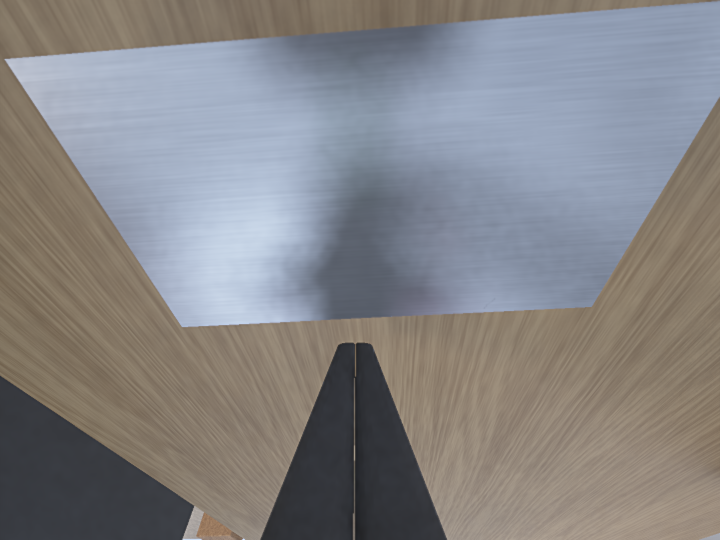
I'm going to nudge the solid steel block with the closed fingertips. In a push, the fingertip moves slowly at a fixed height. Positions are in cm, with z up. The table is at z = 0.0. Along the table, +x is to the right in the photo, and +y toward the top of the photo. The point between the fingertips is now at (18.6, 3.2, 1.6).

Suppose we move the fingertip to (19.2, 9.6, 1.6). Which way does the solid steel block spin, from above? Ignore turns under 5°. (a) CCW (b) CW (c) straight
c

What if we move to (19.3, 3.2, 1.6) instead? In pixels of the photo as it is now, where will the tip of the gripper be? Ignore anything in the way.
(372, 348)

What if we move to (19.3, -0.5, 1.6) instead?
(370, 393)
